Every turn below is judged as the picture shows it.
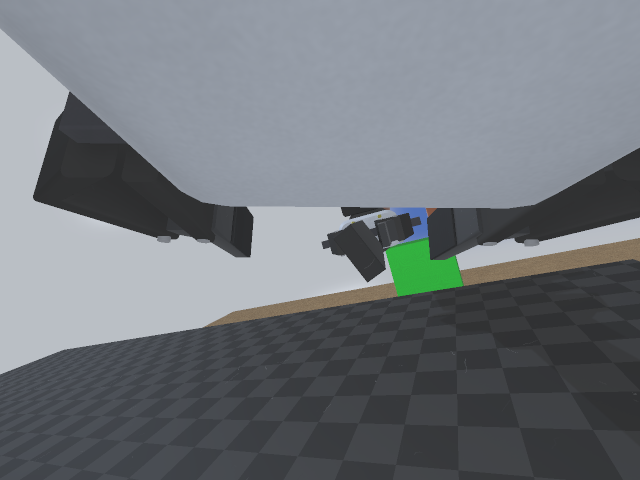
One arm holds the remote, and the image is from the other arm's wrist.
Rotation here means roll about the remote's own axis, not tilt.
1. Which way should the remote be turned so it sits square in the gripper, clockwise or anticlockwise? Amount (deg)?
24° clockwise
